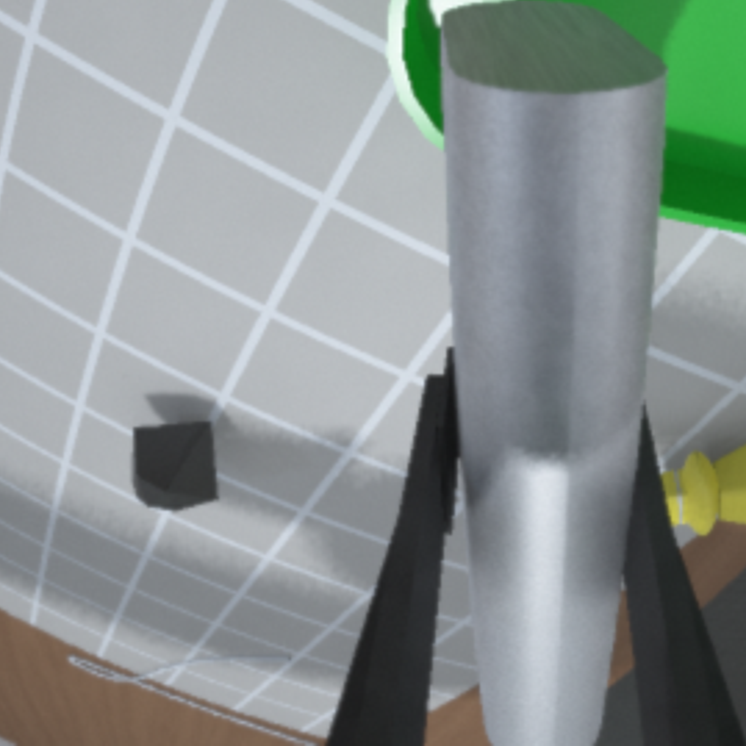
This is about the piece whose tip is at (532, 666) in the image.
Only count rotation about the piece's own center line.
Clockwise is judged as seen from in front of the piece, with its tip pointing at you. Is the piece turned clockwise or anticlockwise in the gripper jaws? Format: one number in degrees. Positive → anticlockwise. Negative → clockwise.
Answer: -8

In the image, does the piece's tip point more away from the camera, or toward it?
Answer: Away

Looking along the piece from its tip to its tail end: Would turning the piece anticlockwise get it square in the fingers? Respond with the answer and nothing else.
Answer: Yes

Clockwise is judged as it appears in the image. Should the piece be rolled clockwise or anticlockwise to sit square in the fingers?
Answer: Clockwise
